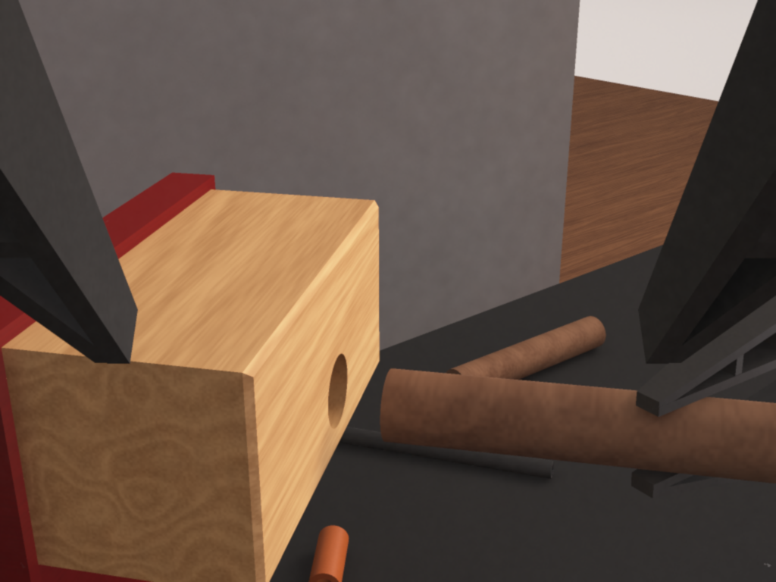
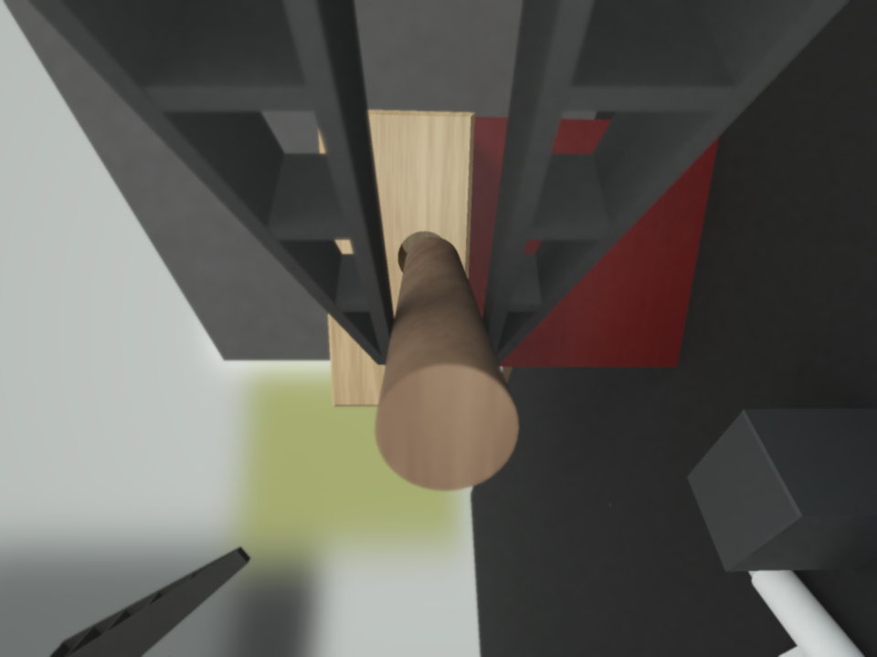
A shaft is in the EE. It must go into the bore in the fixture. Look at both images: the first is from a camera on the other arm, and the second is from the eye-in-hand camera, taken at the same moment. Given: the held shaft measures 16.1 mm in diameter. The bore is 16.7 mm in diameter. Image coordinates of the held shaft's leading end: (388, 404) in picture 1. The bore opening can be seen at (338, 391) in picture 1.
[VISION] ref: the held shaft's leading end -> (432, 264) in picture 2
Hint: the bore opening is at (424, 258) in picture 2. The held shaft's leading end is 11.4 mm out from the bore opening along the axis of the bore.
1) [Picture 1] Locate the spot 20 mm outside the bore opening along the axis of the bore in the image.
(427, 400)
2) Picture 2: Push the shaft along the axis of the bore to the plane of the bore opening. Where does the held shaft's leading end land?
(431, 257)
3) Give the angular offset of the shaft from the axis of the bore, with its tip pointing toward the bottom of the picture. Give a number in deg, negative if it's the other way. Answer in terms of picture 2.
-0.8
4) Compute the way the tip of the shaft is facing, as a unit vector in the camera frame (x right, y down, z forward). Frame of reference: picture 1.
[-0.97, -0.07, 0.22]
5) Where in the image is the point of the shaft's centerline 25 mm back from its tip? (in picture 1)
(502, 416)
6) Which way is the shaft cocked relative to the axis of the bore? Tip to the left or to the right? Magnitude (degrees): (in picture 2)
1.0 degrees right
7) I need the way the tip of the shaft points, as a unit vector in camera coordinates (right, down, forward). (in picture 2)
[-0.03, -0.32, 0.95]
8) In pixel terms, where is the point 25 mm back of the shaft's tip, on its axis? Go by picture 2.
(434, 284)
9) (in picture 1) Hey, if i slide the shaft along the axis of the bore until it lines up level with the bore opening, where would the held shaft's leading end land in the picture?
(338, 399)
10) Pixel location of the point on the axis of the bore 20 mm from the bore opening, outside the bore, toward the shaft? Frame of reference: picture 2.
(425, 270)
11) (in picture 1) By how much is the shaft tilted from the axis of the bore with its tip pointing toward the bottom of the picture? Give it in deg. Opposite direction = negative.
0.5
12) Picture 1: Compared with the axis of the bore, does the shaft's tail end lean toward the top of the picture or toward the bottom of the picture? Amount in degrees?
0.5 degrees up
